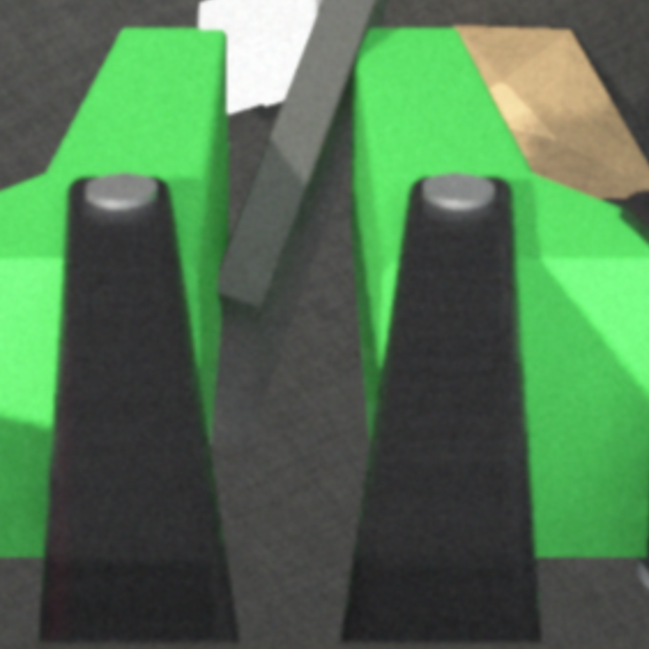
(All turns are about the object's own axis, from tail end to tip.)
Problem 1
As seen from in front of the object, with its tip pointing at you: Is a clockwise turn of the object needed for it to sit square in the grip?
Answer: yes

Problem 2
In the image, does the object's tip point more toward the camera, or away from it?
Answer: away
